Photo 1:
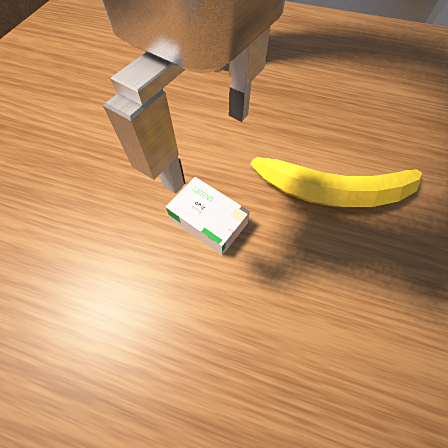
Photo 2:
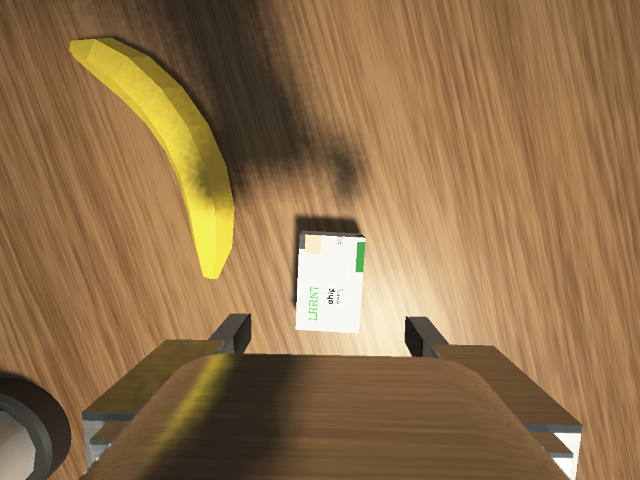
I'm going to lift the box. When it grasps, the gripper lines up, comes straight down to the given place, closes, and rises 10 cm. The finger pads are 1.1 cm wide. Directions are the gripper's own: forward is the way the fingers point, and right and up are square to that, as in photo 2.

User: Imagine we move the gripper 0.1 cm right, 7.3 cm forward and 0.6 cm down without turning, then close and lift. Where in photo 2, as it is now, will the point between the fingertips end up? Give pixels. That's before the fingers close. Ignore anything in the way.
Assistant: (329, 288)

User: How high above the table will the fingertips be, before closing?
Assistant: 3.0 cm

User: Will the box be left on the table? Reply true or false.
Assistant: true
